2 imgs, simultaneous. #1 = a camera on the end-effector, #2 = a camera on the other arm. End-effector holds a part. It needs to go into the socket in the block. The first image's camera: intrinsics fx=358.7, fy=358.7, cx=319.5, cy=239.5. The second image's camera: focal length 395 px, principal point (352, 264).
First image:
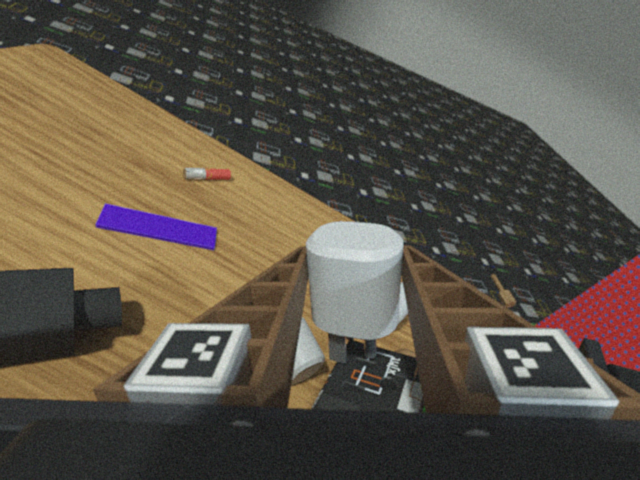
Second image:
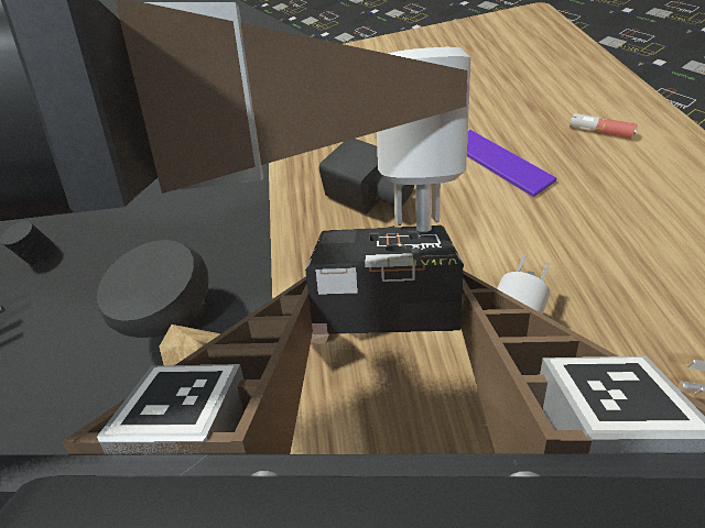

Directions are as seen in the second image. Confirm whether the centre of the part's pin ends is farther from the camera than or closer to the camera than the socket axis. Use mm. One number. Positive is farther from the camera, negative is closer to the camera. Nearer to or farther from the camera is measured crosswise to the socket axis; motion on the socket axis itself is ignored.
10.3
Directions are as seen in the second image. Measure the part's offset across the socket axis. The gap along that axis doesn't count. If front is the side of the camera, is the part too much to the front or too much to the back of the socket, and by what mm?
Too much to the back, 10.3 mm.
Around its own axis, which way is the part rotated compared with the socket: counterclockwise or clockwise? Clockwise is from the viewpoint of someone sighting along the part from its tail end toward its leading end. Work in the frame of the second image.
Counterclockwise
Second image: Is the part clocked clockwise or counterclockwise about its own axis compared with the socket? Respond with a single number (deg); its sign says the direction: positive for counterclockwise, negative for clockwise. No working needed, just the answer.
6
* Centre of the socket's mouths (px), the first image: (372, 378)
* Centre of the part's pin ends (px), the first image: (355, 352)
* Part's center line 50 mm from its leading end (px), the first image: (354, 235)
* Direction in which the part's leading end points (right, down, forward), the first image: [0.05, 0.90, 0.43]
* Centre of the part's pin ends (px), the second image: (419, 225)
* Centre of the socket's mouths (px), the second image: (394, 241)
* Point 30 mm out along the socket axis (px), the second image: (391, 140)
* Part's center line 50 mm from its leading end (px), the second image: (419, 56)
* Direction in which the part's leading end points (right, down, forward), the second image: [0.06, 0.93, 0.37]
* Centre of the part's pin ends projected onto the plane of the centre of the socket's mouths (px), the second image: (419, 230)
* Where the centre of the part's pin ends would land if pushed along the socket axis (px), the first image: (355, 354)
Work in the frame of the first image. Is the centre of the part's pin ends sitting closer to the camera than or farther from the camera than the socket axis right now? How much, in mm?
Farther, 11.3 mm
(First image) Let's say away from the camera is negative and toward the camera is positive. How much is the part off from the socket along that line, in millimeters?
-11.3 mm
